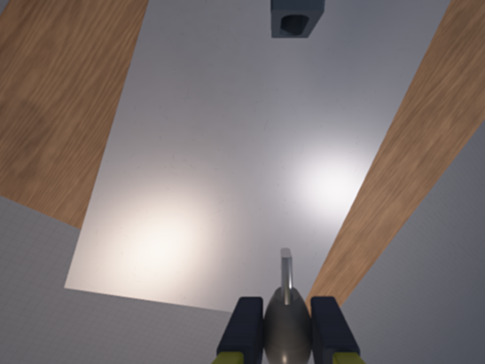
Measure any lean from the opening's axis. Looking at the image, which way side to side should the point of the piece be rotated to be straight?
Right
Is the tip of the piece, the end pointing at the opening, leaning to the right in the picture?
No
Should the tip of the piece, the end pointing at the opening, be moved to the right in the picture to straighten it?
Yes
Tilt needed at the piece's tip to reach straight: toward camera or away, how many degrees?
Toward, 28.1°
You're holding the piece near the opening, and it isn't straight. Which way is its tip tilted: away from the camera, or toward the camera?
away
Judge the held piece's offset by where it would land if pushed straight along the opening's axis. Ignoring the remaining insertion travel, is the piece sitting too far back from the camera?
Yes.
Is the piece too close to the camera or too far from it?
Too far
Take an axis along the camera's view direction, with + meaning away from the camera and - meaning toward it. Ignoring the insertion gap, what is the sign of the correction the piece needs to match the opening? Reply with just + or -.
-
